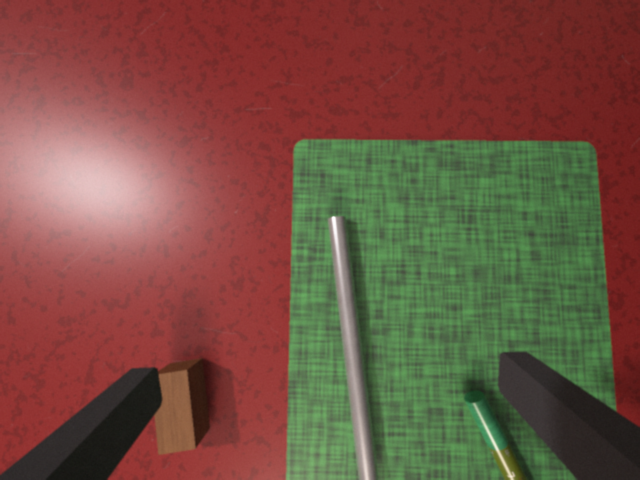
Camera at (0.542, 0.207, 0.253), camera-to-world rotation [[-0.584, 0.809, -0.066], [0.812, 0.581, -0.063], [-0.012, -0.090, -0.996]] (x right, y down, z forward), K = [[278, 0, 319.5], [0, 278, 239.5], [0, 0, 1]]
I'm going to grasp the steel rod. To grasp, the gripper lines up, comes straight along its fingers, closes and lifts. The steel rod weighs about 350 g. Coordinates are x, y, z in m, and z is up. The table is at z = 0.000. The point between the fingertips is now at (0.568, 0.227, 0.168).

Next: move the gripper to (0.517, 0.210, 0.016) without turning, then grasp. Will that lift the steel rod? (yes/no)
no

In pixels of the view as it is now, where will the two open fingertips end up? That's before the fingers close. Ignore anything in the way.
(285, 245) and (401, 240)

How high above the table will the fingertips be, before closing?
0.016 m

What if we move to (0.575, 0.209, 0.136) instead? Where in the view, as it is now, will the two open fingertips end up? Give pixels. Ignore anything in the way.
(160, 338) and (401, 328)

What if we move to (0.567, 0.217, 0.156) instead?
(157, 347) and (449, 335)
